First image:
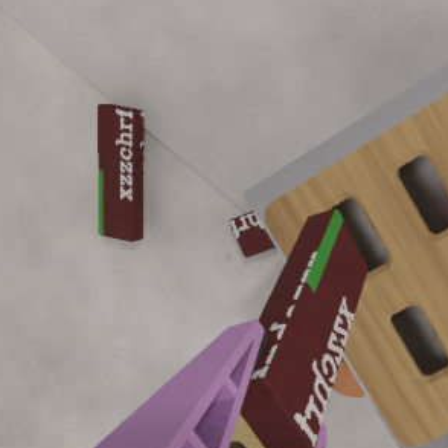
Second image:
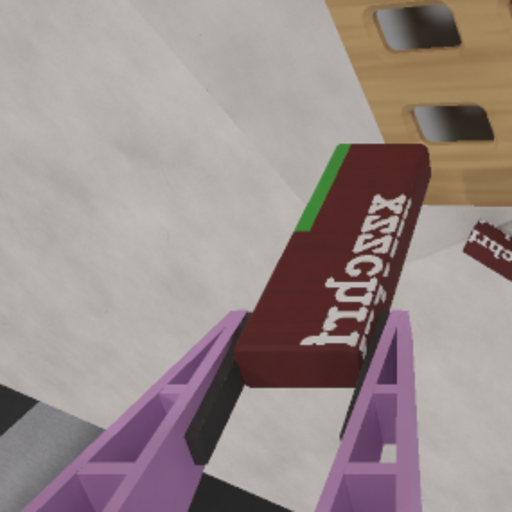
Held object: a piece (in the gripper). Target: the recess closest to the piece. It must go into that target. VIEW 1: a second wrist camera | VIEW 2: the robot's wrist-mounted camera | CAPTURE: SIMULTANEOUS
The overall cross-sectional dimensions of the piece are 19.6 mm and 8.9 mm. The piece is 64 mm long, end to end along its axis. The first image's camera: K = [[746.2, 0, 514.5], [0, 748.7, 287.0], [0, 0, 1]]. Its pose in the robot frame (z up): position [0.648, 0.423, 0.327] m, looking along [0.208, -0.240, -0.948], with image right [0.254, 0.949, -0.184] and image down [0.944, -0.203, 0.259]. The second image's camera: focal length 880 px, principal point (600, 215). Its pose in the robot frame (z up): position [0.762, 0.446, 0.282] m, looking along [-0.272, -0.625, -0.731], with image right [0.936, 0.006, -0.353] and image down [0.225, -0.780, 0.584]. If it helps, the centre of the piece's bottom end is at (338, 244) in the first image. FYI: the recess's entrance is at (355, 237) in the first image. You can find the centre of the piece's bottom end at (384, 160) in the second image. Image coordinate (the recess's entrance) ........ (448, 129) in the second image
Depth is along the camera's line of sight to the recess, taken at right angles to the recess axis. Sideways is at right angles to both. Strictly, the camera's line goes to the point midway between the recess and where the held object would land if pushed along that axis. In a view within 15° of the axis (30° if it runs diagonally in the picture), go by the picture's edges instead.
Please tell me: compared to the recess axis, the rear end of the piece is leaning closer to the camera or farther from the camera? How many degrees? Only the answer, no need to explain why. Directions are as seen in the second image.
18° closer
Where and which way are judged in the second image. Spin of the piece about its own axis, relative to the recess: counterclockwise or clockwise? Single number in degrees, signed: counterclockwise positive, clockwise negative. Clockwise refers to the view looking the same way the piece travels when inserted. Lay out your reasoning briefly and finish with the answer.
Across its tip, its midline runs from (341, 160) to (427, 160)
Matched to the recess, that would run from (344, 169) to (425, 151)
So it's rolled about 13° clockwise
Answer: -13
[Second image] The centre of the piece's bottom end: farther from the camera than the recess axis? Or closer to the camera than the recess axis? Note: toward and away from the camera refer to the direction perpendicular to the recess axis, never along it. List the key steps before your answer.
The second image: tip at (384, 160), recess at (448, 129)
The first image: tip at (338, 244), recess at (355, 237)
Let g be the gap along the axis, d the offset away from the second image's camera, and s the offset to the right in the second image
s ≈ -5.4 mm
In the second image it looks 14.2 mm out along the axis: 0.7 g + 0.71 d + 0.01 s = 14.2
In the first image it looks -0.4 mm across the axis (down is positive): -0.79 d + 0.61 s = -0.4
Solving: g = 24.1 mm, d = -3.7 mm
Answer: closer
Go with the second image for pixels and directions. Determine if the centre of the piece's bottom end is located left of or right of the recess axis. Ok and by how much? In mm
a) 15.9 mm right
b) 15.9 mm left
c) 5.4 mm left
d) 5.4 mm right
c
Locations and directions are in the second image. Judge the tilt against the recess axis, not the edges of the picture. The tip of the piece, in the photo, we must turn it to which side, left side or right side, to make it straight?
right
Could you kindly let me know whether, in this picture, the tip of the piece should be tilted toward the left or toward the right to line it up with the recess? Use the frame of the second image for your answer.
The tip should be tilted toward the right.
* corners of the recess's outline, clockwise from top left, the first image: (320, 213), (350, 195), (389, 261), (359, 278)
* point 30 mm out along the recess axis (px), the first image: (308, 261)
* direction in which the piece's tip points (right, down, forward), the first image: [0.00, -0.56, 0.83]
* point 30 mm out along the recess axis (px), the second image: (381, 201)
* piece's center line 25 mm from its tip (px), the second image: (357, 226)
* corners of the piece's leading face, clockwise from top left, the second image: (339, 144), (425, 144), (429, 175), (344, 175)
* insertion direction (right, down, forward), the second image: [0.35, -0.58, 0.73]
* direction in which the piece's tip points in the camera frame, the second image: [0.00, -0.56, 0.83]
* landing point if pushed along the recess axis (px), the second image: (439, 104)
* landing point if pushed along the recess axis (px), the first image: (373, 226)
